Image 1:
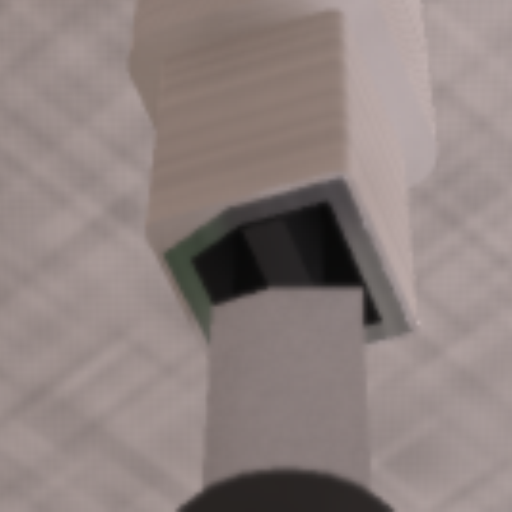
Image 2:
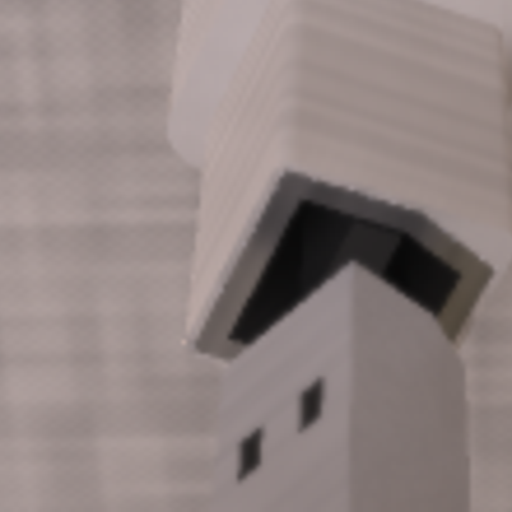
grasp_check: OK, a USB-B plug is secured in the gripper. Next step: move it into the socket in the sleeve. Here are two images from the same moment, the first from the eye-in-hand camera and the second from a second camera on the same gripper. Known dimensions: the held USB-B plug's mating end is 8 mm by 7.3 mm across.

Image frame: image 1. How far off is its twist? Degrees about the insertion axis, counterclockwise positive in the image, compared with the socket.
-20
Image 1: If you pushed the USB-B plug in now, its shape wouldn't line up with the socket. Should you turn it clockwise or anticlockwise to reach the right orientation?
Turn it anticlockwise.
